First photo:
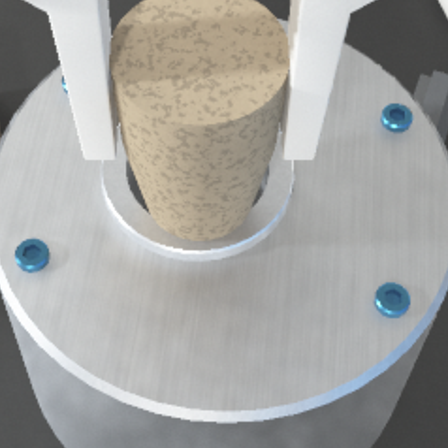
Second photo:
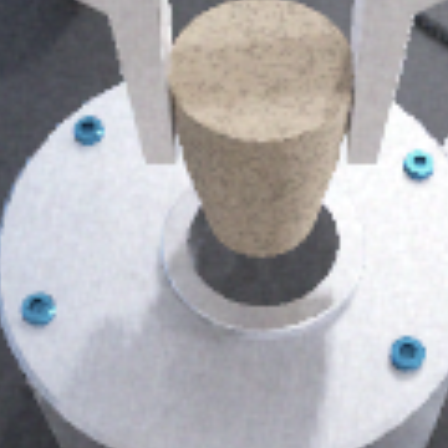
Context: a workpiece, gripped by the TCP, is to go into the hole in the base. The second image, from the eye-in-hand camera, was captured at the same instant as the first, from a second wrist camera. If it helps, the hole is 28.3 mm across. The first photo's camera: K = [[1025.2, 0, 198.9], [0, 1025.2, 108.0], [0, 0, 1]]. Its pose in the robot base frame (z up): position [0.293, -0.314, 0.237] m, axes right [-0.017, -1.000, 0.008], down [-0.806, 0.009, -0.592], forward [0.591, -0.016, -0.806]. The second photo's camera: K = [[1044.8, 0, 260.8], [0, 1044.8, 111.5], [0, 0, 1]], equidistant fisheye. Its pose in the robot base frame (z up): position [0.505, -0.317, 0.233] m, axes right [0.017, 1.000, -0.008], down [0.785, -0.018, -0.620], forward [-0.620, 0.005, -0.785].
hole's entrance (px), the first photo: [197, 166]
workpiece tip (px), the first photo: [199, 194]
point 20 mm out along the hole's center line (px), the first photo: [198, 106]
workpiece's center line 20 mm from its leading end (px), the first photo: [199, 133]
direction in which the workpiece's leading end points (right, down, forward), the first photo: [0.00, 0.61, 0.80]
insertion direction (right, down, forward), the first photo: [-0.01, 0.59, 0.81]
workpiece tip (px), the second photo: [261, 209]
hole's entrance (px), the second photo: [263, 239]
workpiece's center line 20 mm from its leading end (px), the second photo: [261, 147]
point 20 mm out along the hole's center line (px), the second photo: [262, 178]
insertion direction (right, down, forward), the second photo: [0.01, 0.62, 0.78]
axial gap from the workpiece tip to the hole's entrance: 0.000 m
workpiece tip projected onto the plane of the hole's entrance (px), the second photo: [261, 210]
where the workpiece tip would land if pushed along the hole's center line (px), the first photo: [199, 194]

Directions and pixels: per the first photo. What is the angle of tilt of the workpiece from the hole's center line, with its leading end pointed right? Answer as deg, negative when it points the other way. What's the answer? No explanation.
0

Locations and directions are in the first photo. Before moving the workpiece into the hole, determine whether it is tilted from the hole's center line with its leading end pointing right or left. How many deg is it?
0°

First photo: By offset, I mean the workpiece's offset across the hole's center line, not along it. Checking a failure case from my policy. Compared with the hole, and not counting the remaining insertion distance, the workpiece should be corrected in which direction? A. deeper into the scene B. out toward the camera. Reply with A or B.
A

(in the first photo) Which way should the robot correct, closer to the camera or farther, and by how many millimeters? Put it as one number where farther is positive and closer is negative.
+7 mm

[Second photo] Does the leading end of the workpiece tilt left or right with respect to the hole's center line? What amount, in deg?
0°

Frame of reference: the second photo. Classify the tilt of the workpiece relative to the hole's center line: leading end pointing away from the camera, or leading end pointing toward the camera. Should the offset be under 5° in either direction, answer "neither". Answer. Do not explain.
neither
